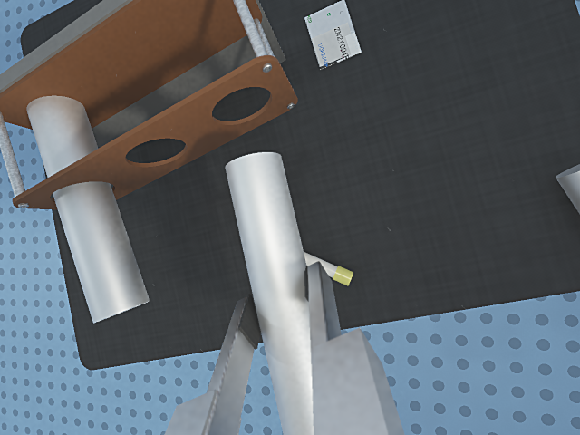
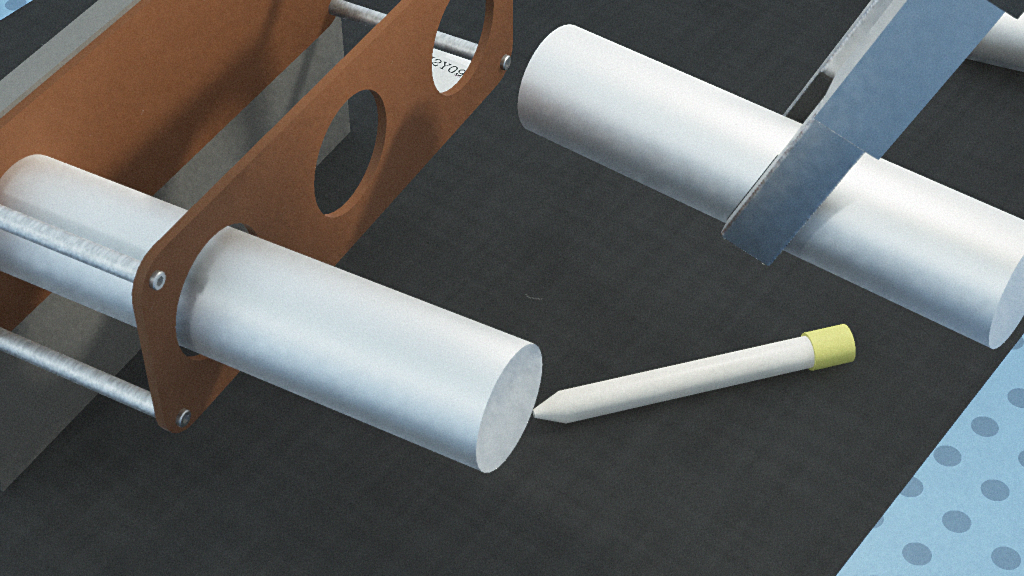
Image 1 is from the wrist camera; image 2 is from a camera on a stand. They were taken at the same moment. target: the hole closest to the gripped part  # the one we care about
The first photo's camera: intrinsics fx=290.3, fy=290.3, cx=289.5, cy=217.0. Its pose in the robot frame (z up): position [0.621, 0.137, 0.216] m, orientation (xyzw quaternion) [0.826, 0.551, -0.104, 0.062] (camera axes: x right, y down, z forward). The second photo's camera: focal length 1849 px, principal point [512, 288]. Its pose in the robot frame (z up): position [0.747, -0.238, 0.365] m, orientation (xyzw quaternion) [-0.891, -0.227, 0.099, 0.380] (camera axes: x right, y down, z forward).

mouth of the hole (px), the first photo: [242, 107]
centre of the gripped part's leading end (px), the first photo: [253, 162]
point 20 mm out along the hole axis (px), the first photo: [256, 141]
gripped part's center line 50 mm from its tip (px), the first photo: [275, 258]
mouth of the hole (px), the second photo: [463, 35]
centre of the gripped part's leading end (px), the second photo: [552, 78]
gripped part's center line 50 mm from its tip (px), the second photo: [716, 152]
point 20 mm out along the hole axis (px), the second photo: [530, 57]
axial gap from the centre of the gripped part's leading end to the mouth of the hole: 29.3 mm
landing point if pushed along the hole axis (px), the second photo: [453, 46]
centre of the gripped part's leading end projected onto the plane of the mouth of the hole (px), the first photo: [233, 112]
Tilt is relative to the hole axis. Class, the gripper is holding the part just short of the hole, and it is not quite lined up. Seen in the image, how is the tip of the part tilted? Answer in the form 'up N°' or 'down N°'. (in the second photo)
up 5°
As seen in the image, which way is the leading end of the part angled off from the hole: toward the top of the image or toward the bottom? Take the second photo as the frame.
top
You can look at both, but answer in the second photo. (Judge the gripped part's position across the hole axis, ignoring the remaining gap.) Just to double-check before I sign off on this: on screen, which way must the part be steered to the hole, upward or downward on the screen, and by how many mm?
Upward, 3.4 mm
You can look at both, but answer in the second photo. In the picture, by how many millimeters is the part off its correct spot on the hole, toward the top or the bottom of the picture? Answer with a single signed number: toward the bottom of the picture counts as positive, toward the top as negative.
+3.4 mm
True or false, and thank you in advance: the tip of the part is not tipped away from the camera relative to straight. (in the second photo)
False
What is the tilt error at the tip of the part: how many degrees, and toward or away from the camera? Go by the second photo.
7° away from the camera
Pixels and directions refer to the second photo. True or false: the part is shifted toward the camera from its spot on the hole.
True
